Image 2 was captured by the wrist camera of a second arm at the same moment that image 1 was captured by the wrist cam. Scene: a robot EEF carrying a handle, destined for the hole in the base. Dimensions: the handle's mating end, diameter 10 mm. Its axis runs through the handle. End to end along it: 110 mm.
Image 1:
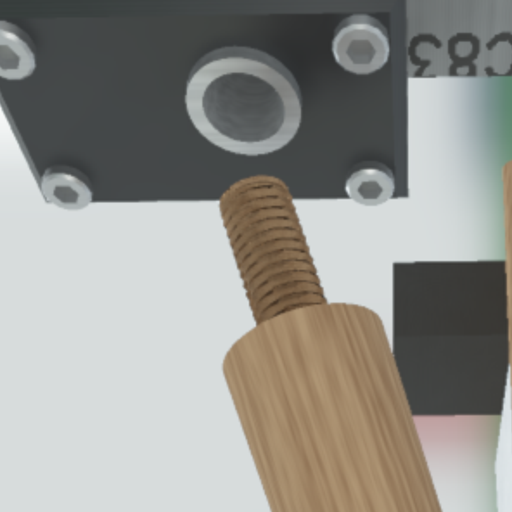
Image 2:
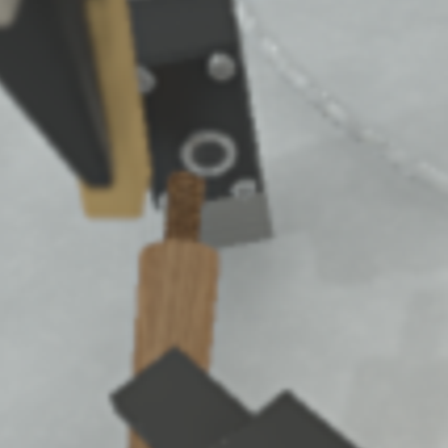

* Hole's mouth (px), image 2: (209, 154)
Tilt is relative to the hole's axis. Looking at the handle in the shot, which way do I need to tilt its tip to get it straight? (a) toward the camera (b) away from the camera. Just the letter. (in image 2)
b
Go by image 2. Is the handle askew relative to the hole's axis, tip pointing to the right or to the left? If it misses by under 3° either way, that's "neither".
Right
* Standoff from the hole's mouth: 8.2 mm
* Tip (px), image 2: (185, 180)
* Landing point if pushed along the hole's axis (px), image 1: (257, 154)
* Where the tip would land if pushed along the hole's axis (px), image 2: (183, 160)
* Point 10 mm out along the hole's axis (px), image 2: (212, 178)
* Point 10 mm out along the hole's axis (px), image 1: (238, 165)
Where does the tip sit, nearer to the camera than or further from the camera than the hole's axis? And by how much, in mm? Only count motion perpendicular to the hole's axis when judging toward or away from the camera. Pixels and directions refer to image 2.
1.1 mm further
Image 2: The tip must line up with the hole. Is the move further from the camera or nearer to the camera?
Nearer
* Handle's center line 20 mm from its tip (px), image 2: (180, 246)
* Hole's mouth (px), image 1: (243, 108)
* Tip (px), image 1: (253, 198)
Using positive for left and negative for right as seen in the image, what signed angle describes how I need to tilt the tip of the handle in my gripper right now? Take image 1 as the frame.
-20°
